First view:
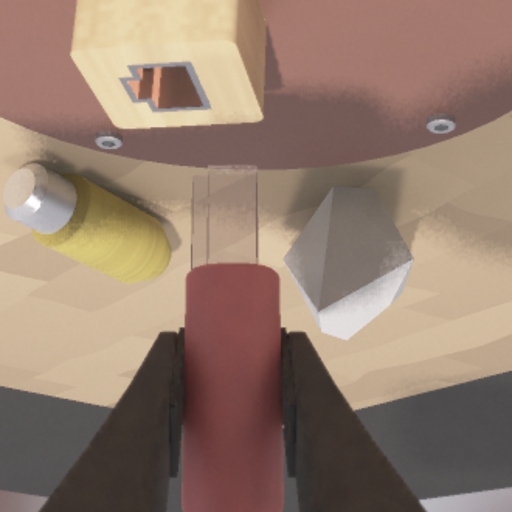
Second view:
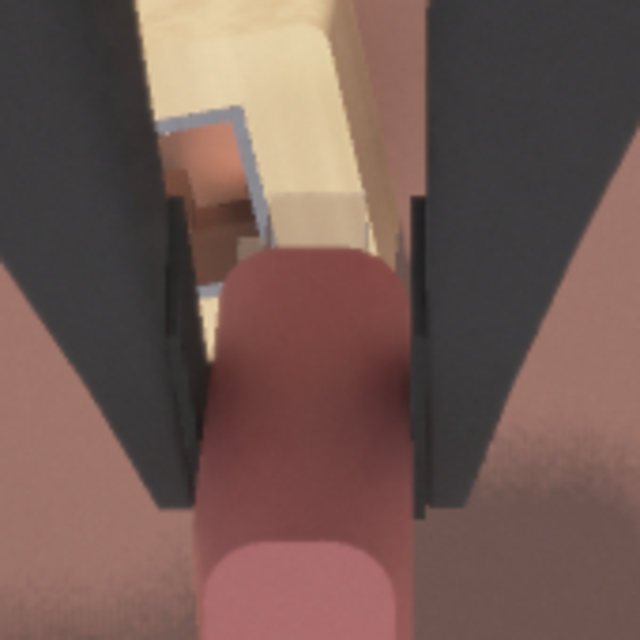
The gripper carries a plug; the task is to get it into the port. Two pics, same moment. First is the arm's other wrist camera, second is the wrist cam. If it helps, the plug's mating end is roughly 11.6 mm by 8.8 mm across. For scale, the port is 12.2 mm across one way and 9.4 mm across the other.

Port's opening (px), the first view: (170, 87)
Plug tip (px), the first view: (232, 182)
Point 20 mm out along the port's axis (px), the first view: (161, 214)
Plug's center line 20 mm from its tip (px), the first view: (232, 321)
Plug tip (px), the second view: (320, 270)
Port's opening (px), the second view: (203, 207)
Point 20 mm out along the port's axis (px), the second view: (174, 328)
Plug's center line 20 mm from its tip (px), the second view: (313, 404)
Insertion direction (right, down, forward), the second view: [0.03, -0.59, 0.81]
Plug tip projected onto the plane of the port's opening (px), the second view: (334, 176)
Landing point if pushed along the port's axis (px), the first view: (237, 82)
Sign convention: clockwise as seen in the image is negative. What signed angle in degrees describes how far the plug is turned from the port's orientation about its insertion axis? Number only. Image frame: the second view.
-11
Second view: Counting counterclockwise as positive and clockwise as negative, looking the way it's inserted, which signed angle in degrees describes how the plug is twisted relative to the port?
-11°
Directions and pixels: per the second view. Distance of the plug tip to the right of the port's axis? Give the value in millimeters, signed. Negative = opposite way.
9.0
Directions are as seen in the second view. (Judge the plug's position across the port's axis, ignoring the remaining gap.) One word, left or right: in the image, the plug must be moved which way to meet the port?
left
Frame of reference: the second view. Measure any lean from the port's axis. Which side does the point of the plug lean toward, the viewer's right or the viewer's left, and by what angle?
The viewer's left, 2°
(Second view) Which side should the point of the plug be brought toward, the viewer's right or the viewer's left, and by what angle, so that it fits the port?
The viewer's right, 2°
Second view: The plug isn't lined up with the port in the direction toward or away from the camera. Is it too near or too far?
Too near
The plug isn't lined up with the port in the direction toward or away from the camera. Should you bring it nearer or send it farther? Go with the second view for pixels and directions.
Farther
